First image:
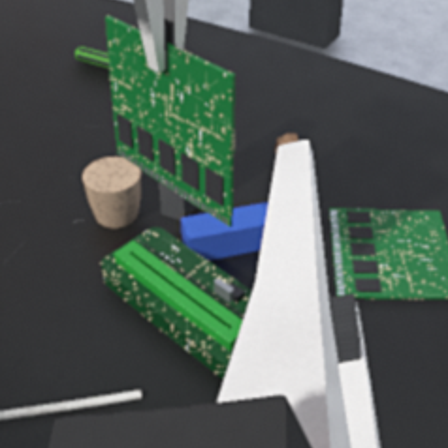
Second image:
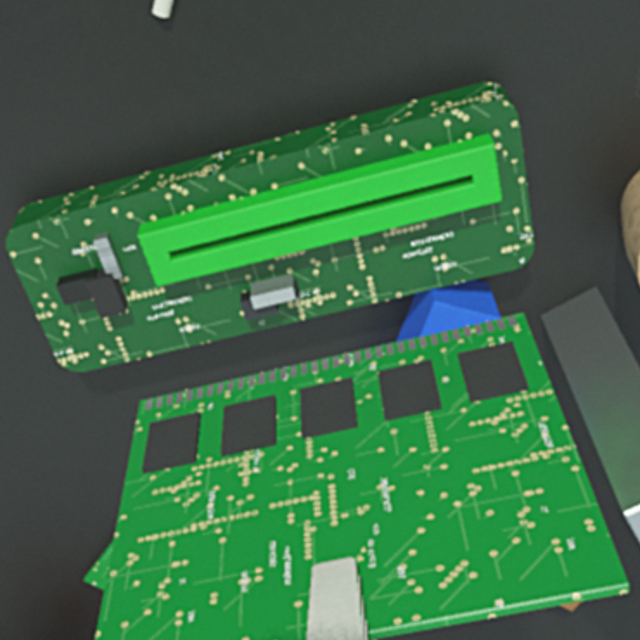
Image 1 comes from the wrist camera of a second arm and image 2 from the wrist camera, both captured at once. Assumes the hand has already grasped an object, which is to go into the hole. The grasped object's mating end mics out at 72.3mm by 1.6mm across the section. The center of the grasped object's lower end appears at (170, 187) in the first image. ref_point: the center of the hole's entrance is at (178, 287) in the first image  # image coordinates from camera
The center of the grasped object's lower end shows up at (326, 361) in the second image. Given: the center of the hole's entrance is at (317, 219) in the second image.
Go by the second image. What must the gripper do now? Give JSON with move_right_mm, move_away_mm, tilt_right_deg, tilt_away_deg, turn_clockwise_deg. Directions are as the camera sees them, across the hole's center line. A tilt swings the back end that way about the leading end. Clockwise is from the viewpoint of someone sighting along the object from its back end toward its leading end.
{"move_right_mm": 0.3, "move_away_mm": 0.0, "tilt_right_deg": 0, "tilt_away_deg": 0, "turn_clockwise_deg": 0}
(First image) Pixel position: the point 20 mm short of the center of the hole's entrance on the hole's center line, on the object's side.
(175, 259)
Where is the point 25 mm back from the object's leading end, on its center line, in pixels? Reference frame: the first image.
(168, 140)
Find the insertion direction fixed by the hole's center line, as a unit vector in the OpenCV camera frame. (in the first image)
[-0.05, 0.80, 0.60]
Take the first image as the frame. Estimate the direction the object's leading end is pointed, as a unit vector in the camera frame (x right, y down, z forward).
[-0.05, 0.80, 0.59]
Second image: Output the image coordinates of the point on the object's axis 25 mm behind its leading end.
(332, 440)
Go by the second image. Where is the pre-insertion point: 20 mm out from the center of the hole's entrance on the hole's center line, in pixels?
(320, 256)
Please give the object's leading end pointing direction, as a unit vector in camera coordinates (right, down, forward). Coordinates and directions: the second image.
[0.00, -0.62, 0.78]
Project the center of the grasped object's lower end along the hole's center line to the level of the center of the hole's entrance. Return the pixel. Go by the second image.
(316, 219)
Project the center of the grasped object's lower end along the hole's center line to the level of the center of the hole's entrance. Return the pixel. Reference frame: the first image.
(178, 288)
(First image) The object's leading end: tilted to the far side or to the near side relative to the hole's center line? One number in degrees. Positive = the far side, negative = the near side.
-0.3
